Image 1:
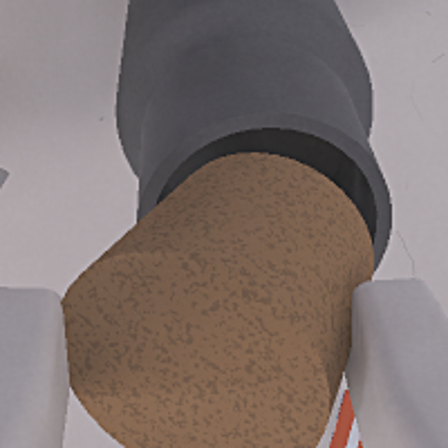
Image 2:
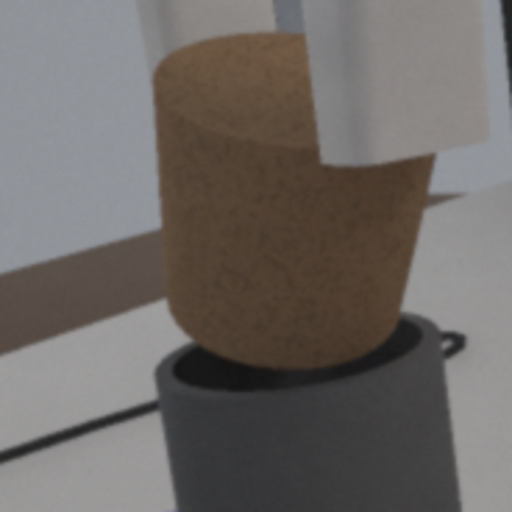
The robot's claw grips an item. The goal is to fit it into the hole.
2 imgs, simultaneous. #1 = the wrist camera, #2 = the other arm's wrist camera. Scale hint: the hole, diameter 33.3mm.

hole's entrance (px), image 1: [265, 229]
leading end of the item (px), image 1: [268, 249]
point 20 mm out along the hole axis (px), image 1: [278, 306]
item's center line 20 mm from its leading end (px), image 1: [217, 328]
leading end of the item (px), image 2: [284, 298]
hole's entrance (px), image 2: [298, 348]
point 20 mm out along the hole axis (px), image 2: [276, 200]
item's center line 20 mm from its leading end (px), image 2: [295, 161]
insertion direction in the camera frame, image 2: [0.13, 0.98, 0.16]
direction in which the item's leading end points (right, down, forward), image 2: [-0.11, 0.87, 0.48]
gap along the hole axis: 7 mm
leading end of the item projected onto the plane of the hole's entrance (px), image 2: [292, 350]
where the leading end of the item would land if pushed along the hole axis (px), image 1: [264, 223]
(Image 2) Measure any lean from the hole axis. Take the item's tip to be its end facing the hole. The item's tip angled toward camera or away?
away
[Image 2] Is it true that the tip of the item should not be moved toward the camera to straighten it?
No
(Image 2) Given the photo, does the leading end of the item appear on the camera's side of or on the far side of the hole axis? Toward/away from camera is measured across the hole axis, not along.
camera's side
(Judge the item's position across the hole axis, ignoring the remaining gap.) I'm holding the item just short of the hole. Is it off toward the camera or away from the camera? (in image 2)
It's off toward the camera.
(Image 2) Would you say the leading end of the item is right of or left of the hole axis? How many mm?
1 mm left
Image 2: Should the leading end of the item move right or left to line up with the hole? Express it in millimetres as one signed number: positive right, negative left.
1
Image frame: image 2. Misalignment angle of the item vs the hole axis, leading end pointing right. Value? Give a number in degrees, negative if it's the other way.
-11
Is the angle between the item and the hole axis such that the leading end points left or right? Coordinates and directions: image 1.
right
